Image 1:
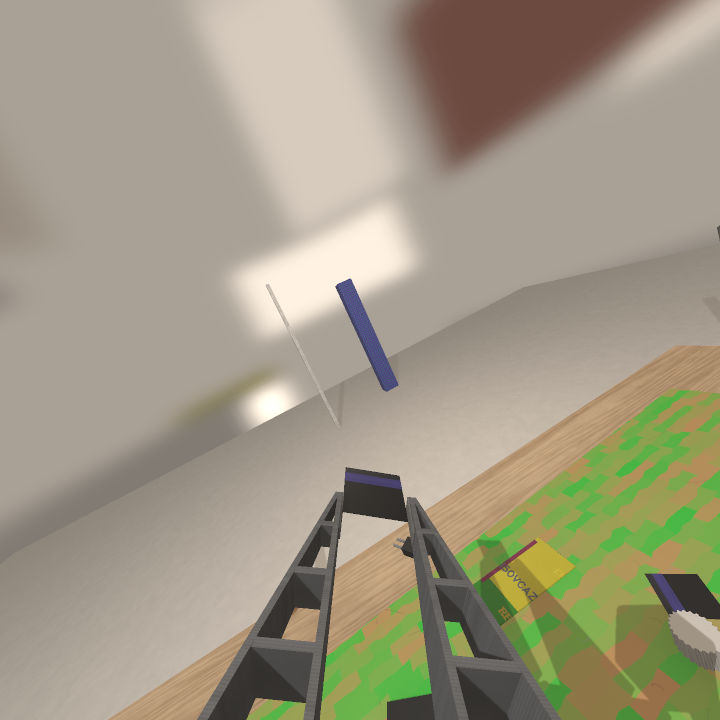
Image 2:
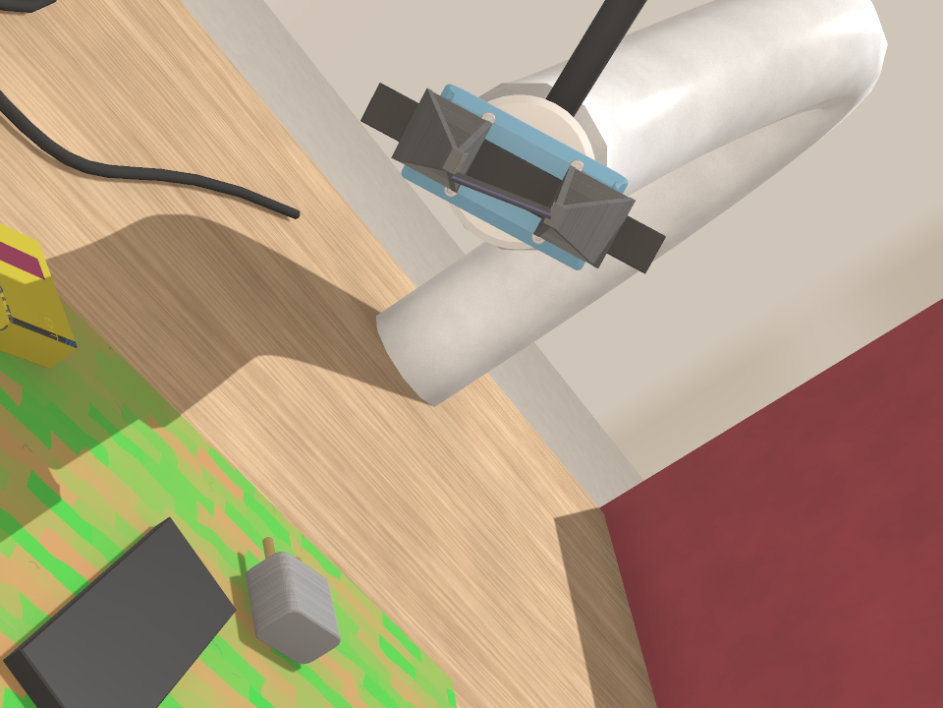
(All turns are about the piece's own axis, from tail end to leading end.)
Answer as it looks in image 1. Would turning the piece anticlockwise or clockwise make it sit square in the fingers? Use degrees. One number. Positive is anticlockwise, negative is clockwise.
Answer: +7
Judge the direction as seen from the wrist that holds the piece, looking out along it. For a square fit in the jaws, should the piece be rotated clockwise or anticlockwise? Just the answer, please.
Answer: anticlockwise
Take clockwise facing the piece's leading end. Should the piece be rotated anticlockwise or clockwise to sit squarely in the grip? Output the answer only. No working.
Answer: clockwise
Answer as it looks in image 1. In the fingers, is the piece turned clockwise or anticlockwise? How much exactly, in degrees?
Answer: clockwise, 7 degrees
